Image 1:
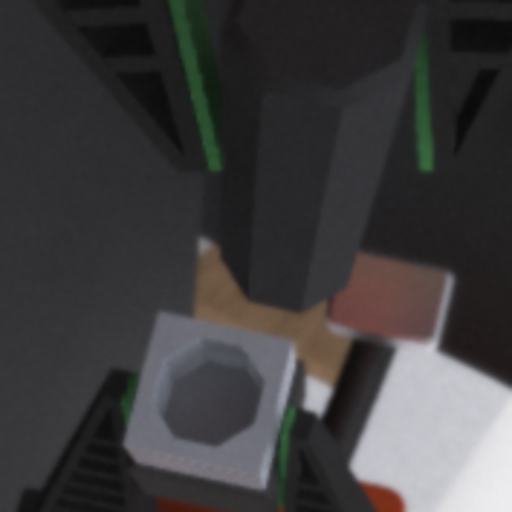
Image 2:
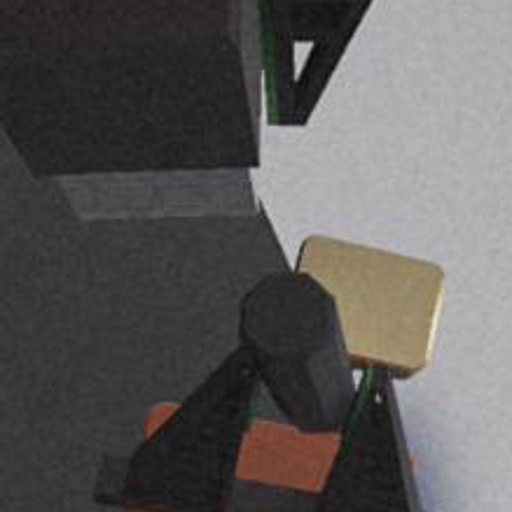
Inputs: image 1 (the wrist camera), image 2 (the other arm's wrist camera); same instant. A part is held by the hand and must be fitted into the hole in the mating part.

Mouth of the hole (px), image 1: [208, 391]
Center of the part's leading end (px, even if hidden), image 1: [289, 250]
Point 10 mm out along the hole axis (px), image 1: [203, 376]
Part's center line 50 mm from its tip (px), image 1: [316, 78]
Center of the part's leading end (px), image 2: [286, 315]
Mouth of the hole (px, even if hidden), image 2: [172, 137]
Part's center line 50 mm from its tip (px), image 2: [313, 385]
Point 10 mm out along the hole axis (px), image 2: [182, 168]
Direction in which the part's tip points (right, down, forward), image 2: [-0.08, -0.17, -0.98]
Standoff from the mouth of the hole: 50.9 mm
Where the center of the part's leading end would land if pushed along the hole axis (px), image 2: [266, 199]
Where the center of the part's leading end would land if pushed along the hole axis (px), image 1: [296, 353]

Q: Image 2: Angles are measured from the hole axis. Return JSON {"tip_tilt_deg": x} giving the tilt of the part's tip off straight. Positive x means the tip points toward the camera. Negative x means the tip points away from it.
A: {"tip_tilt_deg": -2}

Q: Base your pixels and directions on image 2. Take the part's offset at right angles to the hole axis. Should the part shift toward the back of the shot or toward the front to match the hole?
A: Toward the back

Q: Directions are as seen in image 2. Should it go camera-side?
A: No.

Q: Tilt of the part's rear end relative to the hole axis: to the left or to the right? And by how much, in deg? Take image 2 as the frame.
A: Right, 4 deg
